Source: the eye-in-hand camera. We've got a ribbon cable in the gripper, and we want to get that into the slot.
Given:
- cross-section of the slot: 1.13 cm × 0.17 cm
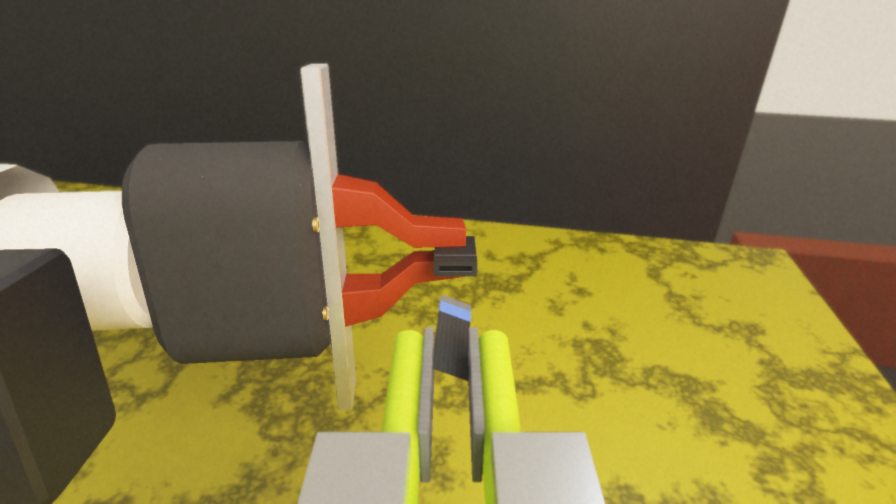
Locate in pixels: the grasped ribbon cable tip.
(455, 300)
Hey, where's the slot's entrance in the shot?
(455, 269)
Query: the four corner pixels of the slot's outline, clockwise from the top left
(439, 266), (471, 266), (471, 271), (439, 271)
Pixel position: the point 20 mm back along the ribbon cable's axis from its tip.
(453, 334)
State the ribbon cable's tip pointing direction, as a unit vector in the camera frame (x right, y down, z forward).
[0.05, -0.39, 0.92]
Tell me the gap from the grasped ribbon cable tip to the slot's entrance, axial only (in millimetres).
15.1 mm
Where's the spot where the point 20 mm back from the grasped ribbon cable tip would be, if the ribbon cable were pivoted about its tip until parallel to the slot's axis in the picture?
(456, 334)
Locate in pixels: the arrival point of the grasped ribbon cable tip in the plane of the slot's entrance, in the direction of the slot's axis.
(455, 279)
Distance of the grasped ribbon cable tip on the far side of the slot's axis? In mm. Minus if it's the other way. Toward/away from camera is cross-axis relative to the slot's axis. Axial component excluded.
+4.1
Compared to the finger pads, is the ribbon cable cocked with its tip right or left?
right
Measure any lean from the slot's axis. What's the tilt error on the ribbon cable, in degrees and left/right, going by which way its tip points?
3° right
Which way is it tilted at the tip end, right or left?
right
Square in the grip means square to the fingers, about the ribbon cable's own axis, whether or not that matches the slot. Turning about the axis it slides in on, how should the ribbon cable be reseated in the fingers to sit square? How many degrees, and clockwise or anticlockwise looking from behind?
21 degrees anticlockwise
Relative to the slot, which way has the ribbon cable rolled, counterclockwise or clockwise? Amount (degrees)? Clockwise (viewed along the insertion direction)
clockwise, 21°
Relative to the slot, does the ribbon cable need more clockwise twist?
No.
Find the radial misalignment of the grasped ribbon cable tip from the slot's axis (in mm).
4.1 mm
